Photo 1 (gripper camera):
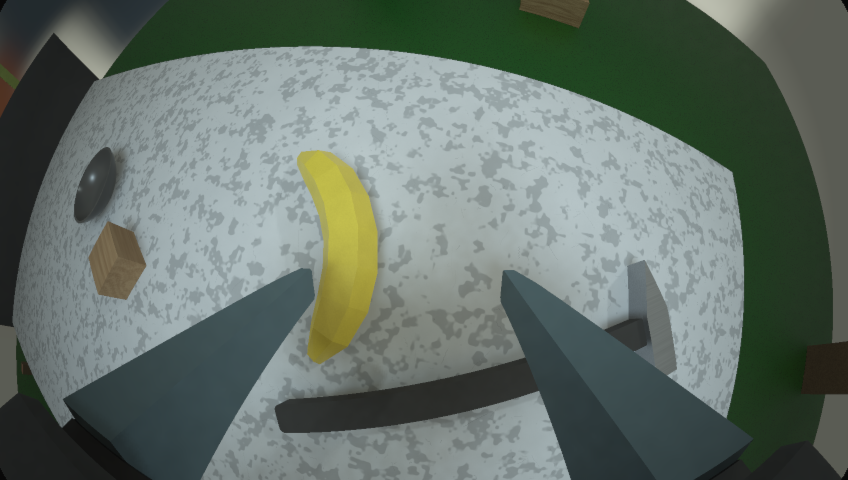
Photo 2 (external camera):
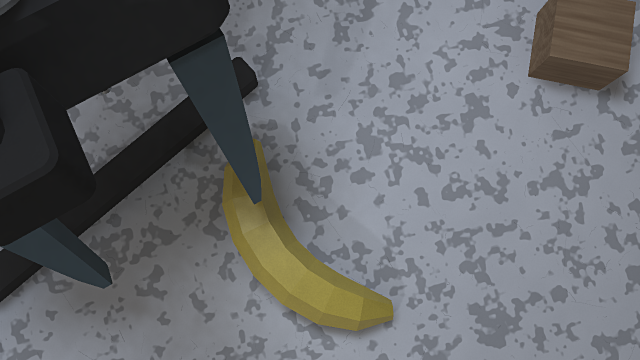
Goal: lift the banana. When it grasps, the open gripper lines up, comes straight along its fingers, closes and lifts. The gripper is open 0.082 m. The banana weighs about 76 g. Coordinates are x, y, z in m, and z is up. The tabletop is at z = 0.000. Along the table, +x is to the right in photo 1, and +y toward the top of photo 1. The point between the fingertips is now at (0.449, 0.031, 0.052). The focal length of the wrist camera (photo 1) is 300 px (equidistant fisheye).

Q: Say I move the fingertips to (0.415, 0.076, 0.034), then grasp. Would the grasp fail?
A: Yes.

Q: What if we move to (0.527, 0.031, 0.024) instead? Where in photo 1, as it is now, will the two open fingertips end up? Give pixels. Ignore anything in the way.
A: (481, 290) and (614, 284)

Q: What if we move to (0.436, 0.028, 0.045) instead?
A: (294, 291) and (470, 295)
